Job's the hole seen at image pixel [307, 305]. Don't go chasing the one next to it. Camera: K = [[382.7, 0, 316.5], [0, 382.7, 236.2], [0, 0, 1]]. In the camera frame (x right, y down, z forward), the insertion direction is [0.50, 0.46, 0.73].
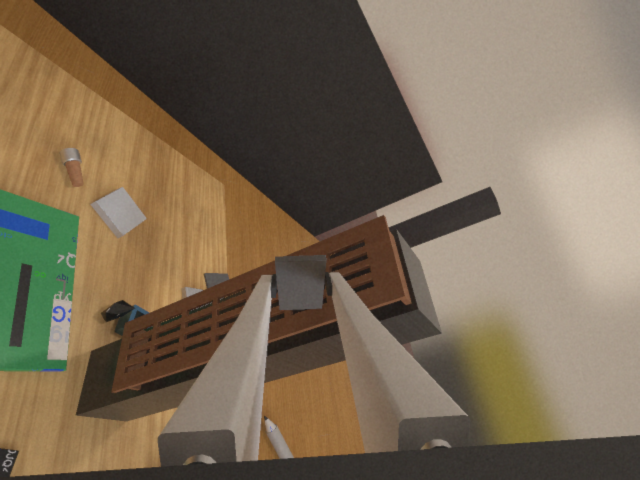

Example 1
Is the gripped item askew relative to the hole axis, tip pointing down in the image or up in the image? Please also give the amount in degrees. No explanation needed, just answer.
23 degrees down

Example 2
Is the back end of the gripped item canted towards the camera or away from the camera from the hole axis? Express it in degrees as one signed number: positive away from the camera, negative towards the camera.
-24

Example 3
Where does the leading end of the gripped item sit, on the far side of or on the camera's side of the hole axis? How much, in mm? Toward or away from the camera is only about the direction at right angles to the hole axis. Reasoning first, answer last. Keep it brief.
Tip at [300, 306], hole at [307, 305]
Gap along the axis ≈ 7.5 mm
Pushed straight in, it lands at [308, 311]
Its miss has a component of 3.8 px towards the camera
Scale that way ≈ 1.5 px/mm
Offset = 3.8 / 1.5 = 2.5 mm
Answer: 2.5 mm to the camera's side

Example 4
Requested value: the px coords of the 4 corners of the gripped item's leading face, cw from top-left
[279, 305], [321, 303], [321, 308], [279, 310]

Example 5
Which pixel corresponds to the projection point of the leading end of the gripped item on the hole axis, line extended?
[300, 300]
